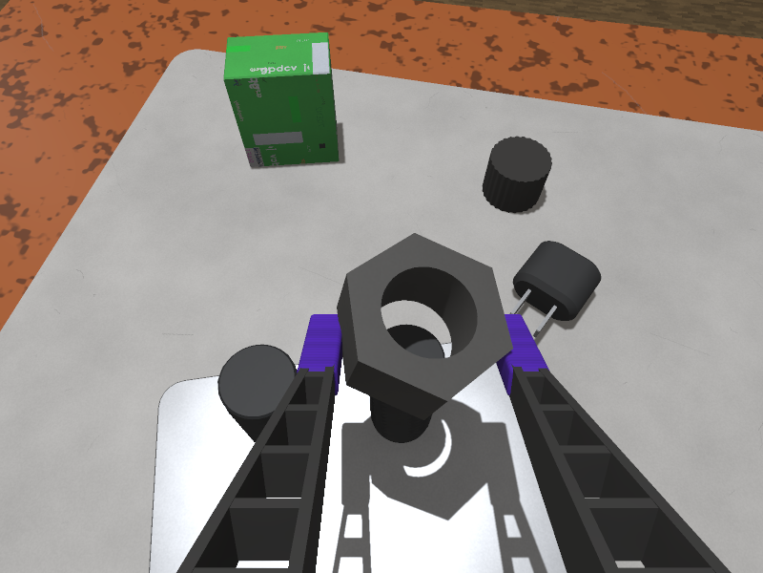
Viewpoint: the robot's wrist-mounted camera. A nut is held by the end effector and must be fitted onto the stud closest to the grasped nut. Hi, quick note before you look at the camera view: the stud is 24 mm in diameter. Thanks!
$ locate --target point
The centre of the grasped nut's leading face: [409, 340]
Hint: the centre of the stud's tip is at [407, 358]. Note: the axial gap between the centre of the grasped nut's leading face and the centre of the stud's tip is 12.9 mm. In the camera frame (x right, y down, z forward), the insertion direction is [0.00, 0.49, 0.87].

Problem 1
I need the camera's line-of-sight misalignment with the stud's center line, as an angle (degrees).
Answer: 22
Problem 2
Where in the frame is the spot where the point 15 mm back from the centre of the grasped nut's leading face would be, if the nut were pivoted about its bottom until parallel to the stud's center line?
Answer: [412, 315]
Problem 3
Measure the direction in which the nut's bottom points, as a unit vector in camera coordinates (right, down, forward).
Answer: [-0.19, 0.43, 0.88]
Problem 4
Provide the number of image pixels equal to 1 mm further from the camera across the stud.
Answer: 3.1
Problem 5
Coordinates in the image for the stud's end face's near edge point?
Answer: [402, 393]
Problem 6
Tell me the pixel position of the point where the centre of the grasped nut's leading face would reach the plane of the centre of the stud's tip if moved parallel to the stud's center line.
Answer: [407, 358]
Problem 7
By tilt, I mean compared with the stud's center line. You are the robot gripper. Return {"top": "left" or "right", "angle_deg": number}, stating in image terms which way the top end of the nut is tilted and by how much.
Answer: {"top": "right", "angle_deg": 12}
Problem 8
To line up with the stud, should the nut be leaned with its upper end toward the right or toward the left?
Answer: Its upper end should be leaned toward the left.
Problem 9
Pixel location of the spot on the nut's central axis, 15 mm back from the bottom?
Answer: [424, 319]
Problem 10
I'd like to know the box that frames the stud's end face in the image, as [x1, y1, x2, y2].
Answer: [370, 325, 443, 393]
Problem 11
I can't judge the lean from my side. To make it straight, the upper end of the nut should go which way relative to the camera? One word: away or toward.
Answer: away
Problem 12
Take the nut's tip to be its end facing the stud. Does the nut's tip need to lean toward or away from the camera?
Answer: It needs to lean toward the camera.
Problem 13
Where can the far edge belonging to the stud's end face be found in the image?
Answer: [410, 325]
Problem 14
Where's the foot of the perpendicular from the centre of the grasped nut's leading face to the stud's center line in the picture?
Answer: [409, 340]
